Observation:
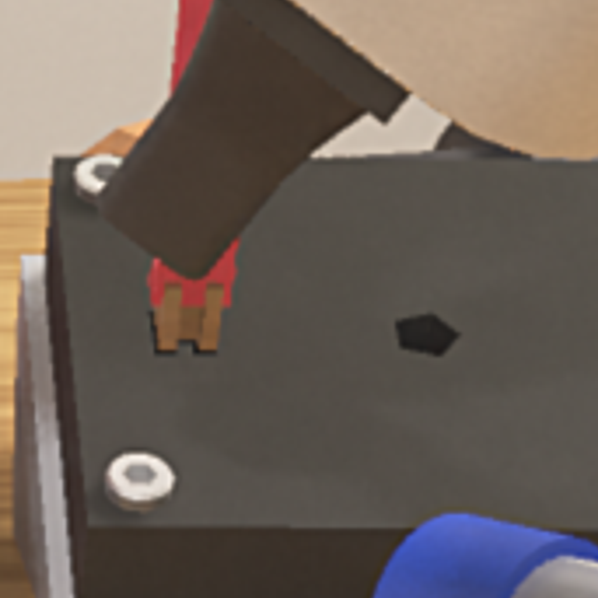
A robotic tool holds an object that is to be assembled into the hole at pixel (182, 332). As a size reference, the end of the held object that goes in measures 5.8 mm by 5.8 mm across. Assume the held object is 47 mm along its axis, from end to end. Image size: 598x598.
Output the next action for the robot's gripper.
Move the object 15 mm farther from the camera. Then guide it straight in.

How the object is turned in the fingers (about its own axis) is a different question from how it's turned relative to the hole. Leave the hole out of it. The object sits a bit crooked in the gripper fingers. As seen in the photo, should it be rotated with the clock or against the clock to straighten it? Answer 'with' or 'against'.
with

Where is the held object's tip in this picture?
(185, 331)

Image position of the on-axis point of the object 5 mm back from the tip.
(189, 294)

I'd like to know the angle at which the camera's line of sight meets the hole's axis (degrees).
49 degrees

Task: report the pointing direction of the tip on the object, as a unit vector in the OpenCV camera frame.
[-0.02, 0.74, 0.67]

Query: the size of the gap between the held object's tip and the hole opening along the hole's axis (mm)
13 mm

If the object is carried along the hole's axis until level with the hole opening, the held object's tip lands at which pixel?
(174, 424)

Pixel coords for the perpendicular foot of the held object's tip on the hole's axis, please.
(192, 240)

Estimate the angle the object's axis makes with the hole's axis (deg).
0 degrees
